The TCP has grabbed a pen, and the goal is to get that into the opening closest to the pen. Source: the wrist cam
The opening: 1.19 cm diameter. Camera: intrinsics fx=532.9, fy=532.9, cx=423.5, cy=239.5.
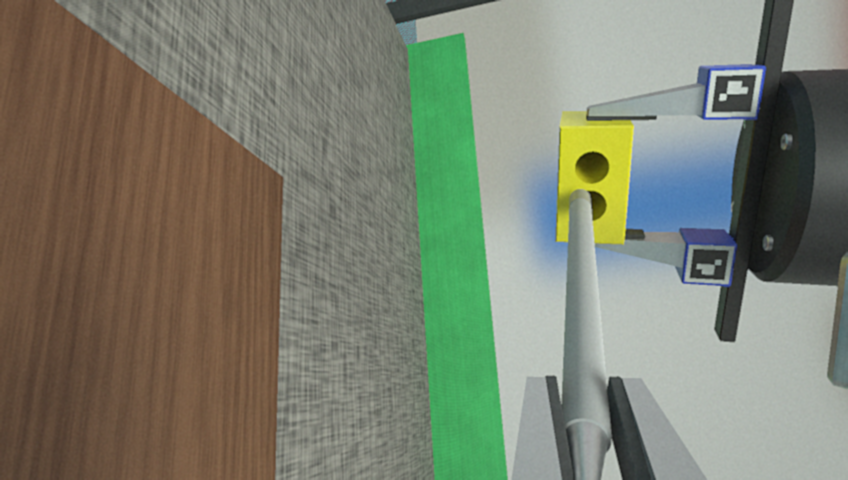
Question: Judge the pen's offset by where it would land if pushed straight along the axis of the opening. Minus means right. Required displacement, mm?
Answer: -3.3 mm
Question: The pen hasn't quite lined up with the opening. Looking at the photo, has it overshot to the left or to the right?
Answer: It has overshot to the left.
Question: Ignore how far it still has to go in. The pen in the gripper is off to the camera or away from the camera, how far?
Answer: To the camera, 3.4 mm.
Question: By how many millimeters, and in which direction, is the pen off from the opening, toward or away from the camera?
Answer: 3.4 mm toward the camera
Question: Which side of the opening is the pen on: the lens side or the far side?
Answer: the lens side
